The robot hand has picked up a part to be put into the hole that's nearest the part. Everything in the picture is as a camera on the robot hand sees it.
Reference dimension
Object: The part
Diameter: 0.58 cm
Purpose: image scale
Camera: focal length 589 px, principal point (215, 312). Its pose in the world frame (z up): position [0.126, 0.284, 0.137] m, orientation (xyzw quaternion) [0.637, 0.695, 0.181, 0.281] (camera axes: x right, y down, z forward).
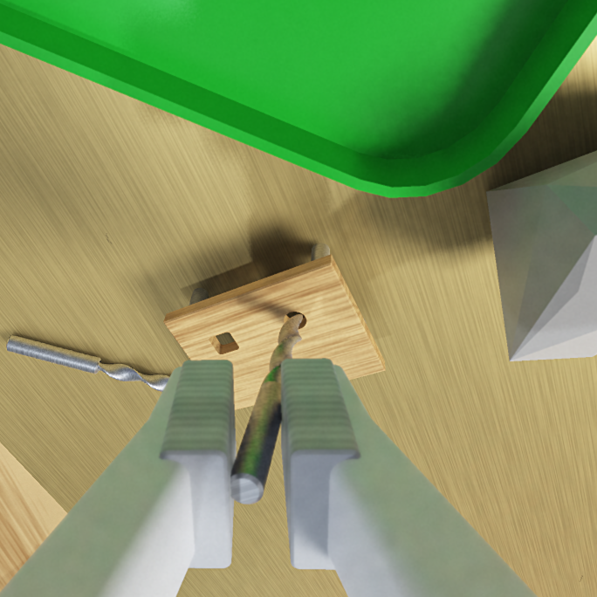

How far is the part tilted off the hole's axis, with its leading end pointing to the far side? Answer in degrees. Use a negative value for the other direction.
16.4

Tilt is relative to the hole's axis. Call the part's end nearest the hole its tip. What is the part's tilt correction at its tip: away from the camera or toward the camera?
The tip needs 16.4° toward the camera.

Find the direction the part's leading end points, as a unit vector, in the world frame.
[0.28, 0.09, -0.96]

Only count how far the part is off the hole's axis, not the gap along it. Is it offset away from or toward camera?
Toward

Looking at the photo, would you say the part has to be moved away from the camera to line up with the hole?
Yes

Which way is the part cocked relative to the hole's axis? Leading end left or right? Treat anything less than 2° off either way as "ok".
Right

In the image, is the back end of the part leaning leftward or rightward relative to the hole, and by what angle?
Leftward, 4.4°

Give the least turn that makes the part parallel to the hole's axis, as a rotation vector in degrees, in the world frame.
[-5, 16, 0]
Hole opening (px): (295, 320)
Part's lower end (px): (294, 322)
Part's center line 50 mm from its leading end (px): (265, 421)
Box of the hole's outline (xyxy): [283, 311, 306, 329]
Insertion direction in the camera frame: [0.16, -0.61, 0.78]
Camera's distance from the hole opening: 15.8 cm
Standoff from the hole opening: 1.8 mm
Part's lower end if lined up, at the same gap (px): (294, 324)
